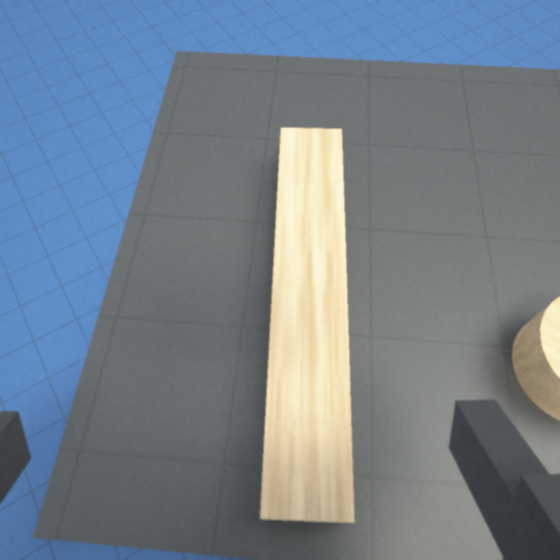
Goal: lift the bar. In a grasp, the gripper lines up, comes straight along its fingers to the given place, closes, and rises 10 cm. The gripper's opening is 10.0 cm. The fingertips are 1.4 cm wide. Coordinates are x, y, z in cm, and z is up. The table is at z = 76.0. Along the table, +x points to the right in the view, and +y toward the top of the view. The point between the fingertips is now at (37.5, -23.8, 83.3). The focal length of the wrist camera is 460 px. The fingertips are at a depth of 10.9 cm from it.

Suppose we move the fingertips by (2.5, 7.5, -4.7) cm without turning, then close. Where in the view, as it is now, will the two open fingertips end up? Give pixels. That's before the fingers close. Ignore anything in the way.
(194, 261) and (441, 255)

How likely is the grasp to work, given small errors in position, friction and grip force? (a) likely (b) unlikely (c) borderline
a

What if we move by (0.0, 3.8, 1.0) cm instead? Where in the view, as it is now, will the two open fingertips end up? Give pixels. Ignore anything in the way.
(47, 270) and (436, 261)

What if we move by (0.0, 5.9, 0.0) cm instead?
(79, 226) and (415, 218)

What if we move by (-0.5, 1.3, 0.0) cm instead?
(18, 379) and (419, 370)

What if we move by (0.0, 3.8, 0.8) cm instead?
(48, 275) and (432, 266)
